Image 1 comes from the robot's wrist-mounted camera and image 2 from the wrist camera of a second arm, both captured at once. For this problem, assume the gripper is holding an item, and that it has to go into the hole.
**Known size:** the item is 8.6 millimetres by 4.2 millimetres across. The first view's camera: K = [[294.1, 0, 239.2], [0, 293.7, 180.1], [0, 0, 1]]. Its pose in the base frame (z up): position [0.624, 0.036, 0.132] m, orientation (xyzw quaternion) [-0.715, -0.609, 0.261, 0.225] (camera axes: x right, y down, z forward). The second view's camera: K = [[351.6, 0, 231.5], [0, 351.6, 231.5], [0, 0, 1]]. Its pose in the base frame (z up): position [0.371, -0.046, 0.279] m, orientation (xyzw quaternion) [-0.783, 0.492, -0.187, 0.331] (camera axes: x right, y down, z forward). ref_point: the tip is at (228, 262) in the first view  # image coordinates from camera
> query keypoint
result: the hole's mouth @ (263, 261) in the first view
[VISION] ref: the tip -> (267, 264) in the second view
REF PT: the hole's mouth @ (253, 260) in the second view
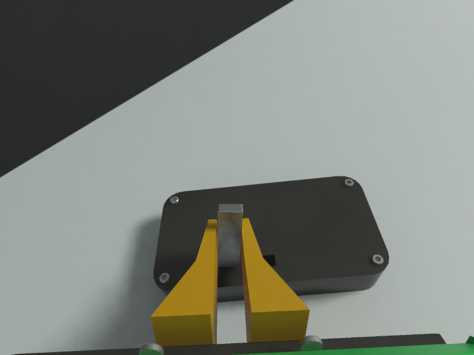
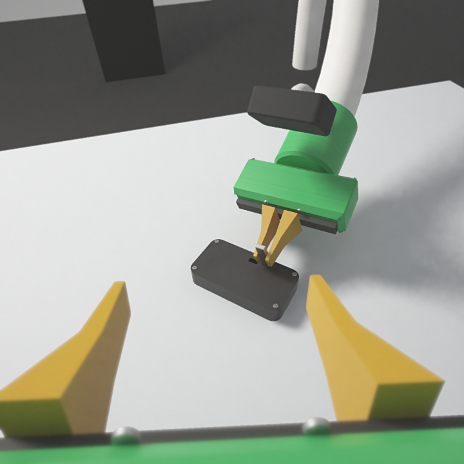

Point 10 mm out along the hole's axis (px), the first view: (262, 249)
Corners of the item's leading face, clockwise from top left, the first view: (218, 259), (237, 259), (237, 266), (218, 266)
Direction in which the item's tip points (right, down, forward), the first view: [-0.05, 0.80, 0.60]
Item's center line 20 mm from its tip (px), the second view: (262, 253)
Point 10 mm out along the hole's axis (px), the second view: (253, 254)
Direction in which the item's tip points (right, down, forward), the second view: [0.28, 0.60, 0.75]
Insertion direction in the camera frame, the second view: [0.03, 0.70, 0.71]
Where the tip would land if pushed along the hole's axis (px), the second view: (267, 266)
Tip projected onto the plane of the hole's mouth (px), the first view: (229, 265)

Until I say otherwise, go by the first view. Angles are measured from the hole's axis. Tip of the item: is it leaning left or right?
Left.

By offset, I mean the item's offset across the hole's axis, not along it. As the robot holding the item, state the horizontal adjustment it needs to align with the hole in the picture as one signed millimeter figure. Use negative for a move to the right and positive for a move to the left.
-14.3 mm

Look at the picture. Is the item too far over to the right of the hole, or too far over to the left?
left

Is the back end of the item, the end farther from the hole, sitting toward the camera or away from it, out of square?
Away from it

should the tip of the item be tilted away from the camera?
yes
